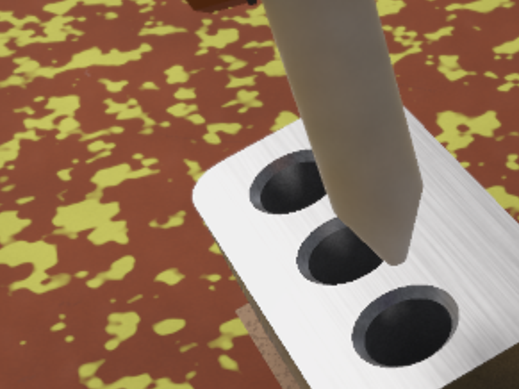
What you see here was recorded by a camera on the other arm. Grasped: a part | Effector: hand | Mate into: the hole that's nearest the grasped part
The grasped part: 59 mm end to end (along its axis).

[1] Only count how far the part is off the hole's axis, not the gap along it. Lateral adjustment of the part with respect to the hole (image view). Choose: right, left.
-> Left
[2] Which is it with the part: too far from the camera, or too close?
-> Too far from the camera, 2.9 mm.
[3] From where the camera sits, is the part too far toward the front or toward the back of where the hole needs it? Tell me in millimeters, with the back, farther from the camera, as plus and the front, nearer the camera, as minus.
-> +2.9 mm
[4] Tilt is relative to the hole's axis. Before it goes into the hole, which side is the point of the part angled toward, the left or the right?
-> It's angled toward the left.
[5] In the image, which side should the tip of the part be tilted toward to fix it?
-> Right
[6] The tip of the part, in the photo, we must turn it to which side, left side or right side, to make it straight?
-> right
